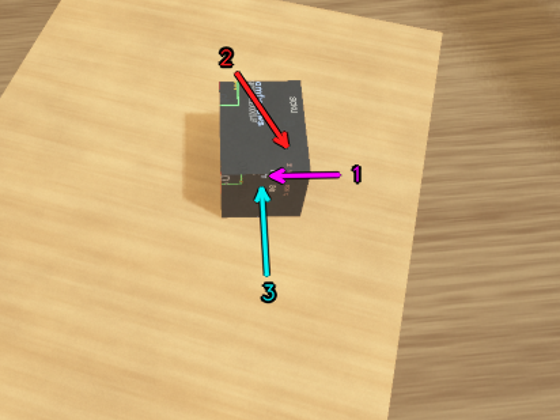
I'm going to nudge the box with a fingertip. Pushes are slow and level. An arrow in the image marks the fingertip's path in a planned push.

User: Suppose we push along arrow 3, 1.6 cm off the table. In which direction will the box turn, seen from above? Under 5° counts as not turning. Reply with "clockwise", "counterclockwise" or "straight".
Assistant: straight
